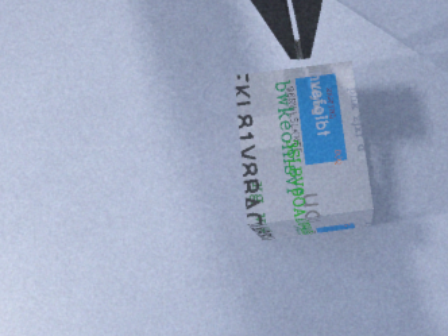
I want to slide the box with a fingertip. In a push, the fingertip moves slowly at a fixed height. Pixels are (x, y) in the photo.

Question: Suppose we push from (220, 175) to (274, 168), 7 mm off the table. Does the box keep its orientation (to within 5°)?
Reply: Yes.
